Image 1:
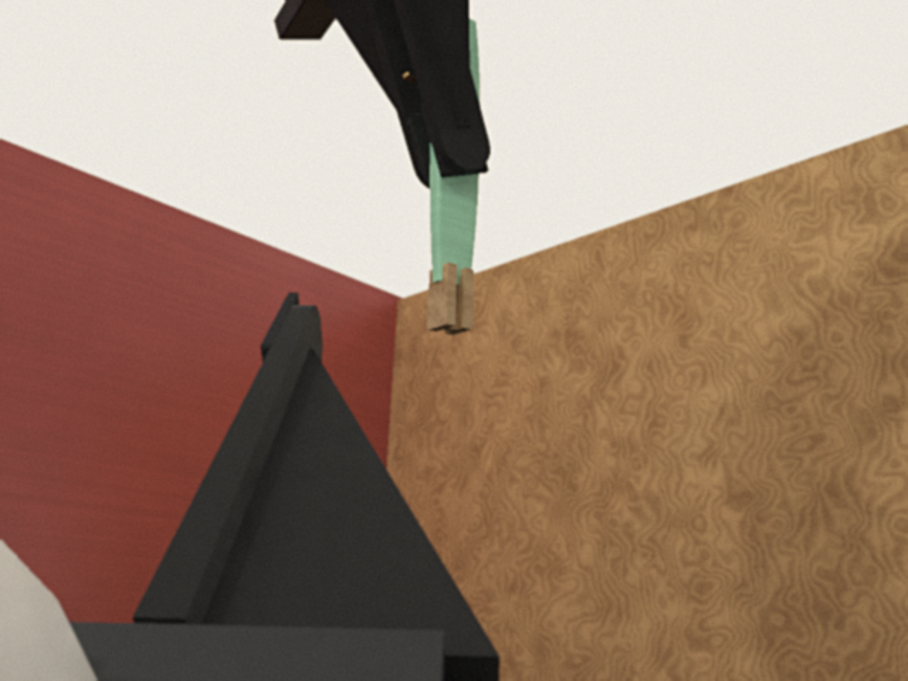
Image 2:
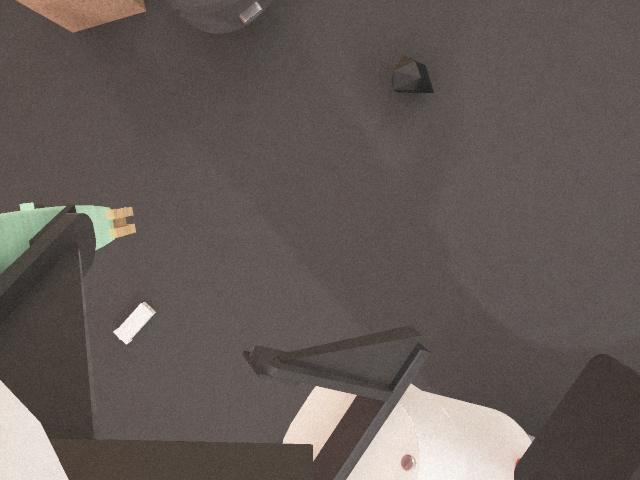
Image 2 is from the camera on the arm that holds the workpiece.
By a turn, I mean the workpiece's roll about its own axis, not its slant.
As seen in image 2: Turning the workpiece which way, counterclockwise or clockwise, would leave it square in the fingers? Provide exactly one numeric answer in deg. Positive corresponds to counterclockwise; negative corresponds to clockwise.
-7
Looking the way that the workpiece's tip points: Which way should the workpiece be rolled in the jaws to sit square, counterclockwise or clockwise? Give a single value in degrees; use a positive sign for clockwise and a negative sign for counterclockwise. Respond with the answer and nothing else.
7
